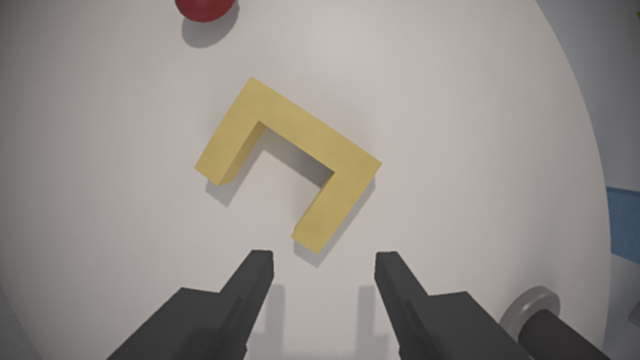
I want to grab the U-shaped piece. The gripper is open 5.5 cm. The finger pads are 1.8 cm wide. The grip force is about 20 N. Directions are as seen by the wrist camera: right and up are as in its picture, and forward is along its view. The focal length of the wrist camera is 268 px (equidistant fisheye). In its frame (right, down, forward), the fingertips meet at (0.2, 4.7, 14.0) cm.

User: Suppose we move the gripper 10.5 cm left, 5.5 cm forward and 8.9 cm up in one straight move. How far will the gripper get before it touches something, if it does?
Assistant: About 11.2 cm
